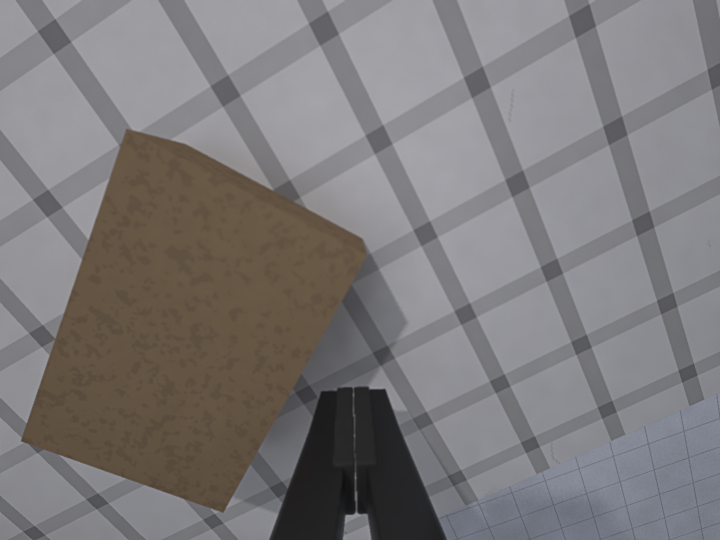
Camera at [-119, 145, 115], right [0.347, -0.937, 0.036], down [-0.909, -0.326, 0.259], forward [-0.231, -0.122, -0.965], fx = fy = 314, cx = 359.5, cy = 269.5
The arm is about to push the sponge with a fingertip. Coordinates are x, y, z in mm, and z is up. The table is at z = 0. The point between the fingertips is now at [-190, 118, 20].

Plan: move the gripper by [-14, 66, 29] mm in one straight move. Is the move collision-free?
No

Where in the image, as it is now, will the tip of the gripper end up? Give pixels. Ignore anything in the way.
[85, 459]

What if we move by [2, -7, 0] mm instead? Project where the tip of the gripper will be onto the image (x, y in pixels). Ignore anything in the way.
[374, 408]

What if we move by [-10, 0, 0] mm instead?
[343, 430]

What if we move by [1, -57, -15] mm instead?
[480, 416]

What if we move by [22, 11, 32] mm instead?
[344, 409]

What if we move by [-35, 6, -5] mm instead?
[308, 465]

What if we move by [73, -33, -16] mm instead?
[508, 238]
